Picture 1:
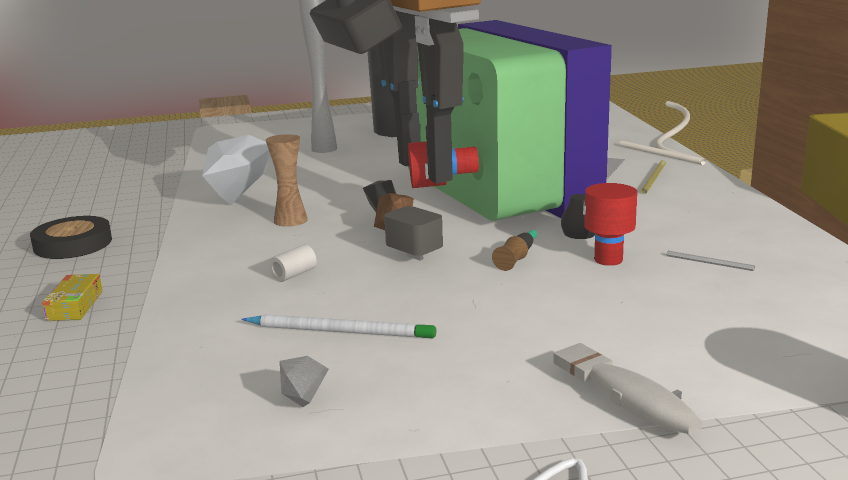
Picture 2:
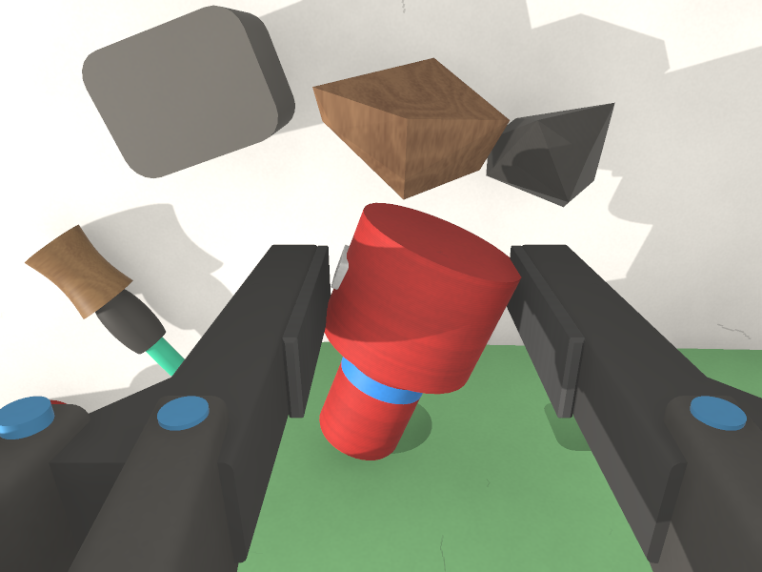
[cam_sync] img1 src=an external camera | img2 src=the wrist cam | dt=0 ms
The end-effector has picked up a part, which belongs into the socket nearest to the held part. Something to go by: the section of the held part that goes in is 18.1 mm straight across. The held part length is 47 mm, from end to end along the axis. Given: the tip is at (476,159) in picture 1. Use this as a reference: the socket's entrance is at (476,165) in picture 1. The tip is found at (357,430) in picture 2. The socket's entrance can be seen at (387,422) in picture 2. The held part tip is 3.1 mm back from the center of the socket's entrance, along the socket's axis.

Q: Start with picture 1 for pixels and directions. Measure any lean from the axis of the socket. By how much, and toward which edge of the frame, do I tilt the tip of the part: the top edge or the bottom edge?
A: 4° toward the top edge
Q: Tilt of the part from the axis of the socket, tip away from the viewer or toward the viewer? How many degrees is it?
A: 20 degrees toward
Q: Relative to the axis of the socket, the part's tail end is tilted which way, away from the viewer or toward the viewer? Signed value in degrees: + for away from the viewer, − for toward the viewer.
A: +20
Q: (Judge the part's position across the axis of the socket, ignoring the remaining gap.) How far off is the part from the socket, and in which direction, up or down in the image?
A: 4.3 mm up
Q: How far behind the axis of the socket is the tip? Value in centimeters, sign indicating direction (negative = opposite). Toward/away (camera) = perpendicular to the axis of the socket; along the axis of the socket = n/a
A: -0.84
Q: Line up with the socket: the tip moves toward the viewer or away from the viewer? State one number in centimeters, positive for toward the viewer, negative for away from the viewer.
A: -0.84
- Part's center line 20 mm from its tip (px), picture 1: (448,162)
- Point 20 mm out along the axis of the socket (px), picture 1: (451,170)
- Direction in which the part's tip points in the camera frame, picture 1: [0.99, -0.10, 0.06]
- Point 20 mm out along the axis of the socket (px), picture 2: (389,348)
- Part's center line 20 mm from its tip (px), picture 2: (390,356)
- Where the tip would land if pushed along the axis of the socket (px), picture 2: (357,441)
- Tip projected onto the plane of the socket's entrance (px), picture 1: (480,158)
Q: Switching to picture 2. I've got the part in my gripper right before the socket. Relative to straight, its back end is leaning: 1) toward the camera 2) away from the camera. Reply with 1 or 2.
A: 2
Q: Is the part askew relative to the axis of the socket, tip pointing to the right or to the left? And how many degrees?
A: 20 degrees left
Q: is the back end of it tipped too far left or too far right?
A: right
